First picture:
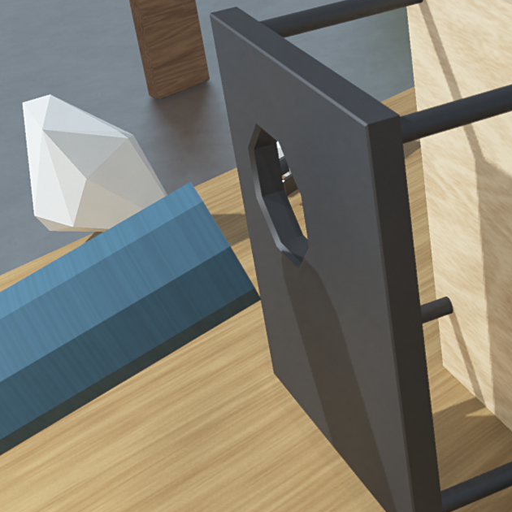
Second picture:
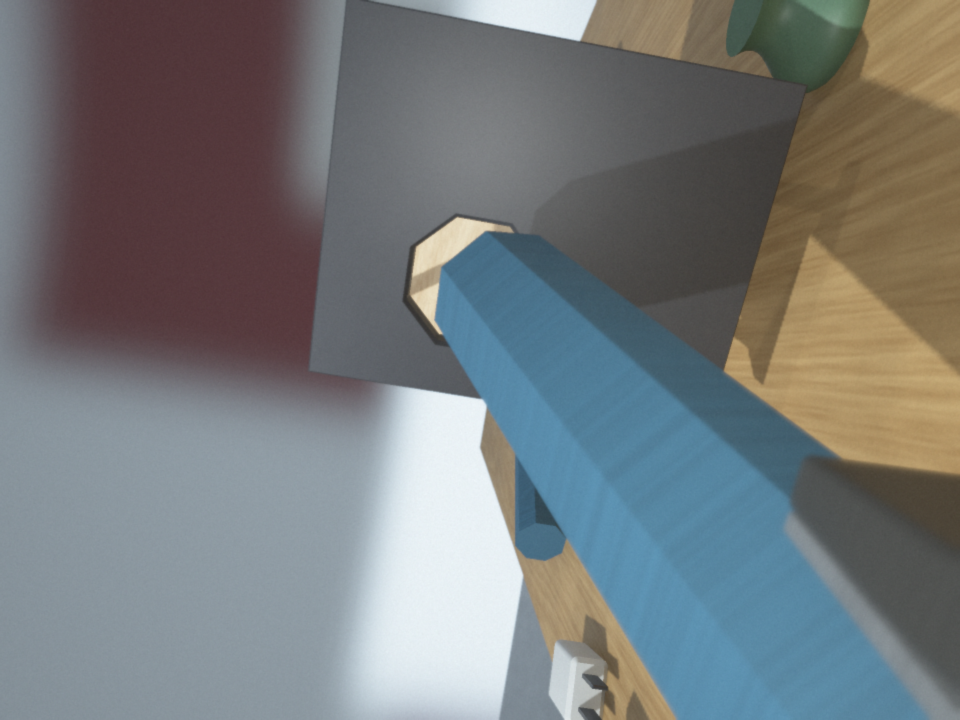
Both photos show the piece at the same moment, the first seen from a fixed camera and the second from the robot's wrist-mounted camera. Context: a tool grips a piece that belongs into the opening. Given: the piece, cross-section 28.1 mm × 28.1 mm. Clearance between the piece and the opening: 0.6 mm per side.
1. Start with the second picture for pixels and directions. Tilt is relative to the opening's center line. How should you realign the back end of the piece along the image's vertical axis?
Tilt it up

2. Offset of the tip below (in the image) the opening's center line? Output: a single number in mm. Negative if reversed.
-0.2

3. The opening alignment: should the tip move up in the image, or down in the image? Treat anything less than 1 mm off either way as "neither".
neither

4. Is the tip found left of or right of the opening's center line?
right

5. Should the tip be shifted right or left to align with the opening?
left

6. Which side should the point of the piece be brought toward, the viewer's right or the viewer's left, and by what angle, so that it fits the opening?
The viewer's right, 16°

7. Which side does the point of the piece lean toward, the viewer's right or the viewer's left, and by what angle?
The viewer's left, 16°
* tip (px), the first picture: (226, 241)
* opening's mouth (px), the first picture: (277, 196)
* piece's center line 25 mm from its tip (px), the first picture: (127, 299)
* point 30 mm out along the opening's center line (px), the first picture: (148, 235)
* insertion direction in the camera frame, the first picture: [0.88, -0.30, 0.37]
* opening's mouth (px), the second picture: (472, 285)
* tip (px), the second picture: (501, 297)
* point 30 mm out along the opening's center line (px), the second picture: (470, 316)
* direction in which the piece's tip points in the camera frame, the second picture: [-0.28, -0.42, 0.86]
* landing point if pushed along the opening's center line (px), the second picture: (500, 284)
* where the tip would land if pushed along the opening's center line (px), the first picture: (283, 223)

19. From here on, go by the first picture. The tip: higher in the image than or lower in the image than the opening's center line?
lower

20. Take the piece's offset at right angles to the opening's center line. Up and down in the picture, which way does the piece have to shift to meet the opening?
Up
